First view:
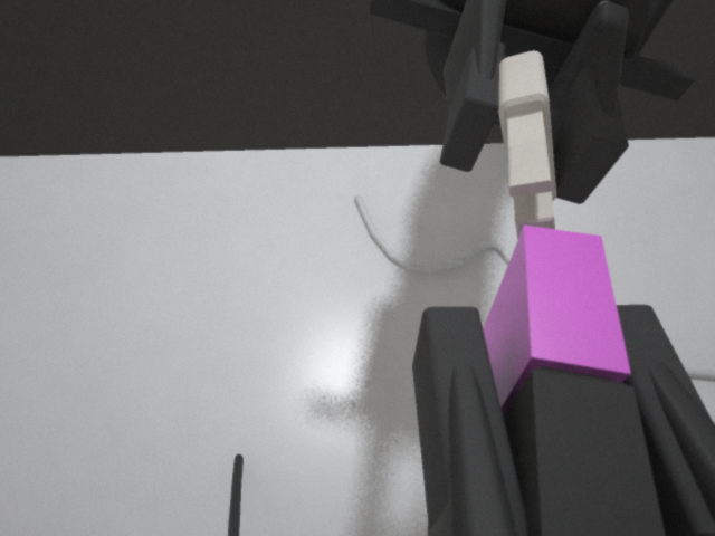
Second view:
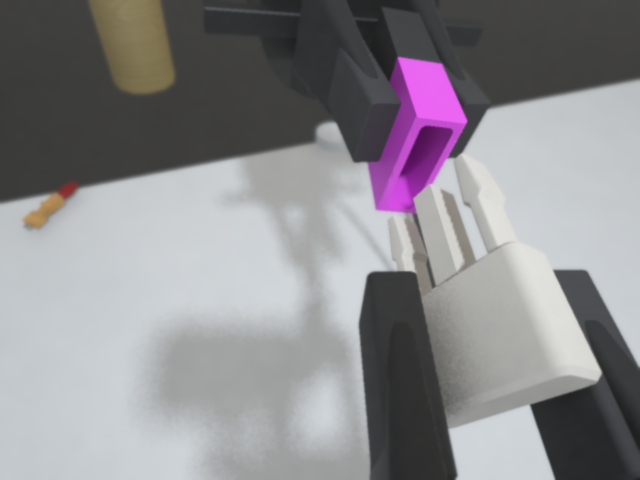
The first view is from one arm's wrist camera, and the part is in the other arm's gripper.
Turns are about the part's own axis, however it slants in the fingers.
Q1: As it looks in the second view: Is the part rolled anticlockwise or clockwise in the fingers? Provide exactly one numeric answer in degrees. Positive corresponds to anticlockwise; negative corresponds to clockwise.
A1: -31
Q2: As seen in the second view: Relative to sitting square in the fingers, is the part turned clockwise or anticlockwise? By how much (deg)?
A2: 31 degrees clockwise
